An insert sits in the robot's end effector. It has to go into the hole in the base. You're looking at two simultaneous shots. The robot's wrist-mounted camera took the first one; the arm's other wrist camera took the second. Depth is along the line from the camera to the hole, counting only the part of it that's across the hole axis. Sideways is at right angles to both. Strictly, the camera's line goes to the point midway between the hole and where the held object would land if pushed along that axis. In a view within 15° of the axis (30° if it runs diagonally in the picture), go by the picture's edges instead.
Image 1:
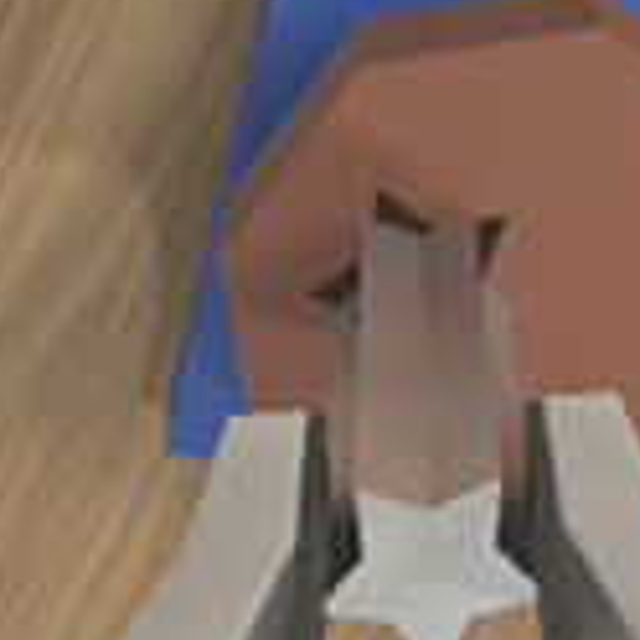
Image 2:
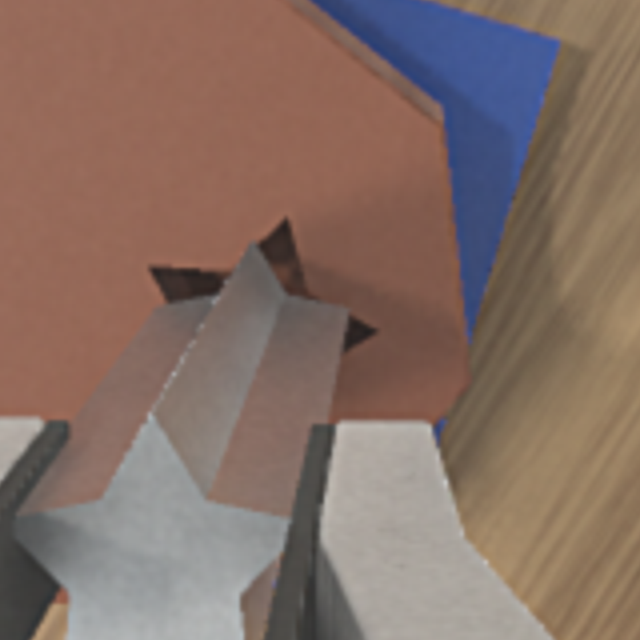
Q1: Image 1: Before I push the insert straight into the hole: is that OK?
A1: No. Turn the insert 15.7° clockwise, as seen from its rear end. Then guide it straight in.
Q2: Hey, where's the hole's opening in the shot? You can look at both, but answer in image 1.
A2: (421, 284)
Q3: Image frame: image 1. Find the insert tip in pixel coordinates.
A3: (421, 283)
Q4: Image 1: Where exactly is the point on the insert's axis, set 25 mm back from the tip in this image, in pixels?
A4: (425, 391)
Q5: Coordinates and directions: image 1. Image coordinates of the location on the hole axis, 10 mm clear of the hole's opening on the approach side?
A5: (422, 325)
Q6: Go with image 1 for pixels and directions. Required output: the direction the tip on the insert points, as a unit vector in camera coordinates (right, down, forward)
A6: [-0.12, -0.27, 0.96]
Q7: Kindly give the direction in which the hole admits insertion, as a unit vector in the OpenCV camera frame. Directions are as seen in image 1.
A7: [-0.12, -0.27, 0.96]
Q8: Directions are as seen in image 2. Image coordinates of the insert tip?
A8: (253, 338)
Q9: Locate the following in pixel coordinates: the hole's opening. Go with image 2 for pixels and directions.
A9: (253, 335)
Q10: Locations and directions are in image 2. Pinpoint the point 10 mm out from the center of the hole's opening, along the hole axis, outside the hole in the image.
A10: (242, 362)
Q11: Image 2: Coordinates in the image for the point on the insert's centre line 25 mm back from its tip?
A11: (220, 415)
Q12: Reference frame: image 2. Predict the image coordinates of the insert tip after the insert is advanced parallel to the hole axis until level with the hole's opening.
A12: (253, 337)
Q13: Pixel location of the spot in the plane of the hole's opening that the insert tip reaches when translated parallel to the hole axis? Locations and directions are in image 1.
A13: (421, 282)
